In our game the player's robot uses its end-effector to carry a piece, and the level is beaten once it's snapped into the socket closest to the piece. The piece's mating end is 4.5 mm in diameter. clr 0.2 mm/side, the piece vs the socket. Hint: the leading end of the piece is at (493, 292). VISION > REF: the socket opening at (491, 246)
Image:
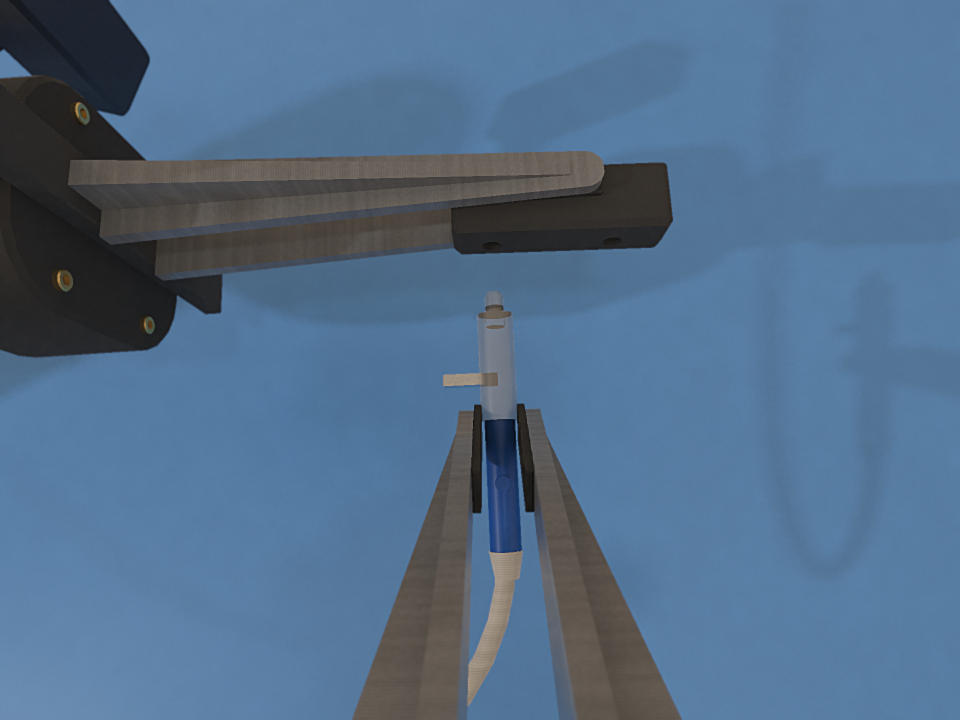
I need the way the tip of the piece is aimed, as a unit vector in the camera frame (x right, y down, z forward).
[-0.04, -0.98, 0.17]

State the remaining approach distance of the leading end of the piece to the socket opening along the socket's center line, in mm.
14 mm

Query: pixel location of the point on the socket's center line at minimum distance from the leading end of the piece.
(493, 297)

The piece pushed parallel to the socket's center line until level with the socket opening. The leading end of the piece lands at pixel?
(491, 240)

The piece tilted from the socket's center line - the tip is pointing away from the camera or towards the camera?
towards

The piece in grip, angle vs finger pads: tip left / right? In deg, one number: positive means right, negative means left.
-1

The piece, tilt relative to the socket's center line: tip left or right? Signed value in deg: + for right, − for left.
-1

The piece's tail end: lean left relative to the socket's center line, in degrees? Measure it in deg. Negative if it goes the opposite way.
-1

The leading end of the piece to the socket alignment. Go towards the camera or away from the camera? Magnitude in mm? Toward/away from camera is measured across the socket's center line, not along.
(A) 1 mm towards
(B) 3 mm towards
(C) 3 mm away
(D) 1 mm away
C

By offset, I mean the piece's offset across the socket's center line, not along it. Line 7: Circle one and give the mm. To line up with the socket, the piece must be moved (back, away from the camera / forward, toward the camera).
Back, away from the camera, 3 mm
